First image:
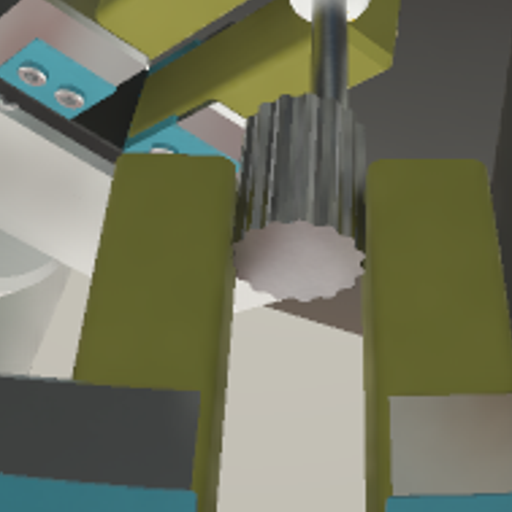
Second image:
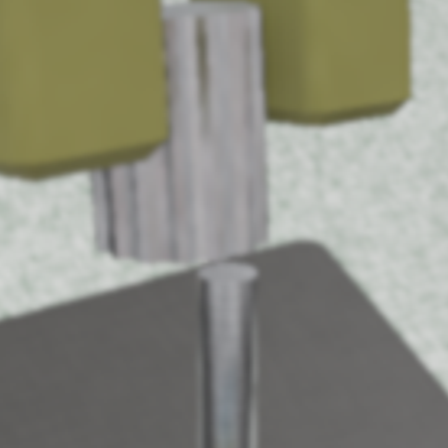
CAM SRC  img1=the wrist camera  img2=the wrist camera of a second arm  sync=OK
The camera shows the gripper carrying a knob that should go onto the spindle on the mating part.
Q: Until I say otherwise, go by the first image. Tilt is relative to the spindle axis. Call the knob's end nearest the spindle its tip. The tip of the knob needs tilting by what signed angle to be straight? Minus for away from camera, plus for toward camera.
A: +2°

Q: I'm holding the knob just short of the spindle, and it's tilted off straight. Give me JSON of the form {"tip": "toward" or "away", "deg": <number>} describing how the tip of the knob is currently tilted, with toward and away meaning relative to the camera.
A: {"tip": "away", "deg": 2}

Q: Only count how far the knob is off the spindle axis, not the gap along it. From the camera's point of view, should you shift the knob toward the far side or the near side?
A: The far side

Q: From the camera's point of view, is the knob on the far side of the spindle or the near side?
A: The near side
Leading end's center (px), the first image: (304, 136)
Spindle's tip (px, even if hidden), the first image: (328, 131)
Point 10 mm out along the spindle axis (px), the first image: (328, 193)
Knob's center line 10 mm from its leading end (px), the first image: (300, 198)
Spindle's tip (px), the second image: (227, 272)
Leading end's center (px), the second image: (182, 239)
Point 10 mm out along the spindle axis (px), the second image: (227, 157)
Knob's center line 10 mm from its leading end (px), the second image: (176, 121)
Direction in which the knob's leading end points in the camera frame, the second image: [0.06, 0.92, 0.38]
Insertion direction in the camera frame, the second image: [0.02, 0.92, 0.40]
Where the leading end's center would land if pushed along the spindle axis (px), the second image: (182, 273)
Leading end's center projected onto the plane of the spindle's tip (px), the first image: (304, 118)

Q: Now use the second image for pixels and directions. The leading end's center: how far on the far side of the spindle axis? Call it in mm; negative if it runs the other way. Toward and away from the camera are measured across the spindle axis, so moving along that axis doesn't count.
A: -0.3

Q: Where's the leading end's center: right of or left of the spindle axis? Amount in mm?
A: 3.8 mm left

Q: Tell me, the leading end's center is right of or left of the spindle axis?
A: Left

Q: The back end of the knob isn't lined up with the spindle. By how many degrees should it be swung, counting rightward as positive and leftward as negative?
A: +2°
